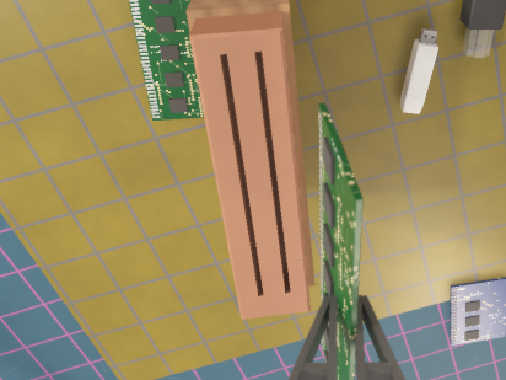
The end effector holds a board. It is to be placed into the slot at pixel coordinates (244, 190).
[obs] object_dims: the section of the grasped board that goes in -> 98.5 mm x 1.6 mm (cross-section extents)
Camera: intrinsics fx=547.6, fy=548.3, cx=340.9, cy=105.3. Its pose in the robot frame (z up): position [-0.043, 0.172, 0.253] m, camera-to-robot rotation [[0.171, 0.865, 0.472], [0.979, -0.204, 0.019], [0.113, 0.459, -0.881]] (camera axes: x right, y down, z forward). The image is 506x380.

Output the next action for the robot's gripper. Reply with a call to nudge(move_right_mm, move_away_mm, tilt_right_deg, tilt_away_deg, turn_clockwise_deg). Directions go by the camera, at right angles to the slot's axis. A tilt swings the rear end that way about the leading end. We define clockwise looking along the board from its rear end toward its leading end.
nudge(-24.0, 2.0, -8, -6, -2)
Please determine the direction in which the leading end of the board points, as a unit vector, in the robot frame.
[-0.13, -0.11, -0.99]
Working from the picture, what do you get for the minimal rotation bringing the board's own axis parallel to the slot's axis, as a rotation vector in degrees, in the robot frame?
[6, -7, 0]
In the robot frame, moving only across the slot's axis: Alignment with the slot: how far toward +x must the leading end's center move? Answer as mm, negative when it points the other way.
-2.9
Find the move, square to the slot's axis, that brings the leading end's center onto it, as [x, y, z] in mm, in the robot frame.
[-2.9, -23.9, 0.0]
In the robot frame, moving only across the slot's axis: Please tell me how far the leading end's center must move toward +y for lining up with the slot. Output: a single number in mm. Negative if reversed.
-23.9
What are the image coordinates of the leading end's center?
[322, 243]
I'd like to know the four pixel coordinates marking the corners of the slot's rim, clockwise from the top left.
[220, 61], [227, 60], [263, 291], [257, 292]
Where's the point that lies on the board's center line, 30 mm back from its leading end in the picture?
[348, 333]
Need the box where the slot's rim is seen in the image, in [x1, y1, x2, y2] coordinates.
[220, 60, 263, 292]
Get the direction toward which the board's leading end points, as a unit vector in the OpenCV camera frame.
[-0.24, -0.54, 0.81]
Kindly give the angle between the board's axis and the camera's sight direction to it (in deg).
49°
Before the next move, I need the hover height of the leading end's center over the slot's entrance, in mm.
30.5 mm
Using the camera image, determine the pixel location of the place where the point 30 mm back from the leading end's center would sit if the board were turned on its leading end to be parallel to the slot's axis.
[332, 327]
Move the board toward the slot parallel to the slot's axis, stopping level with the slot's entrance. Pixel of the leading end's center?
[315, 182]
